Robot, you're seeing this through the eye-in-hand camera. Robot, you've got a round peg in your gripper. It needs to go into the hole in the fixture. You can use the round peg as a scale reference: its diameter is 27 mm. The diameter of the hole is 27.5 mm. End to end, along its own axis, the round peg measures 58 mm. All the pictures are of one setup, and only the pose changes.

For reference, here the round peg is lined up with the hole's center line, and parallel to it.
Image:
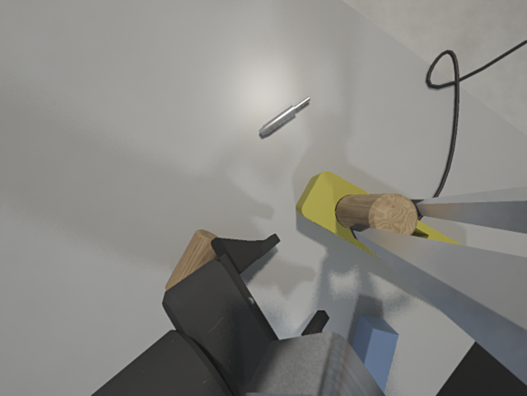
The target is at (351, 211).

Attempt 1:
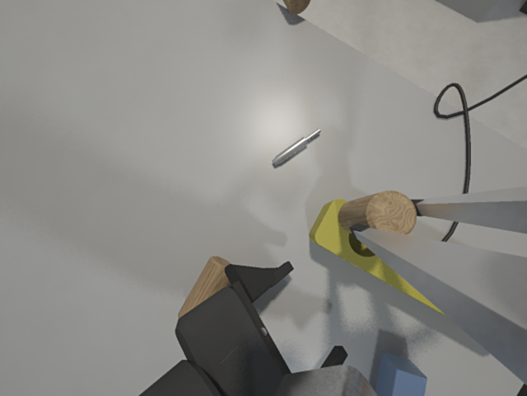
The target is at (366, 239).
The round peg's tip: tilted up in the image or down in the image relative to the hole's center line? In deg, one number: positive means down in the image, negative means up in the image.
-1
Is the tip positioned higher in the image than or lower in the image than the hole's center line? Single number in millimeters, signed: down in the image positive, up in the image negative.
-17.2

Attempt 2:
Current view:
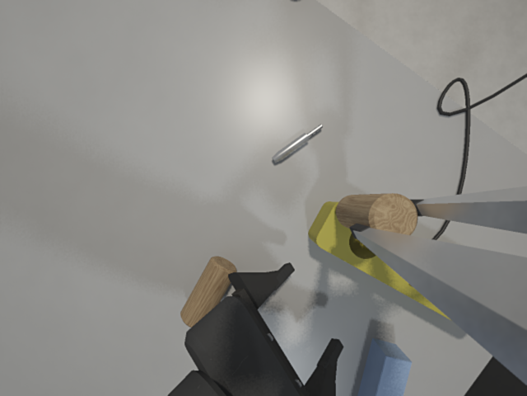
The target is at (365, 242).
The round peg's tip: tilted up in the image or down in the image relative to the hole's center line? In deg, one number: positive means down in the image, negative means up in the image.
0
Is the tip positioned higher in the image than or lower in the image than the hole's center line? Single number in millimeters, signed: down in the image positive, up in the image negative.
-20.3

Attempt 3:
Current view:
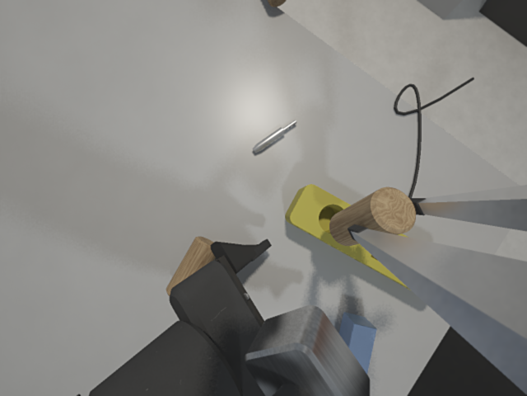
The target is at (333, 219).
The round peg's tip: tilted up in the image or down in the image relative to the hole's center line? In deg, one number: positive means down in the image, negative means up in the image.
16
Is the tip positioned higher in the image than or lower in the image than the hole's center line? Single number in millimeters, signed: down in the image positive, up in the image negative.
6.9
